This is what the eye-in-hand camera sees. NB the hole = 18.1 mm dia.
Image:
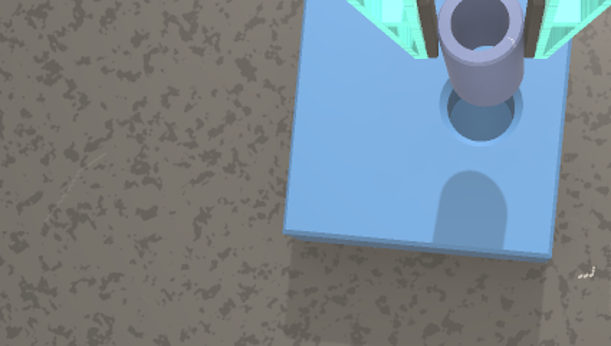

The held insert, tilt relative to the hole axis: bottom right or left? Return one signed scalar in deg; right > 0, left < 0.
+5
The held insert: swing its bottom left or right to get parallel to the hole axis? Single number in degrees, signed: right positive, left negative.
-5
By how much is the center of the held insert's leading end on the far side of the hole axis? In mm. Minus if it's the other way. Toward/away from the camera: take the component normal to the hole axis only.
+2.0
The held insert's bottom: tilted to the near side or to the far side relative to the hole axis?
near side
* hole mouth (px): (481, 104)
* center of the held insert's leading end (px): (486, 70)
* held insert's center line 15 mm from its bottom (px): (481, 31)
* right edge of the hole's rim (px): (515, 105)
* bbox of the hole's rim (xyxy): [446, 70, 515, 139]
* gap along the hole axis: 15.5 mm
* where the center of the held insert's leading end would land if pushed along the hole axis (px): (485, 97)
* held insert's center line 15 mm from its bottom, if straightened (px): (487, 36)
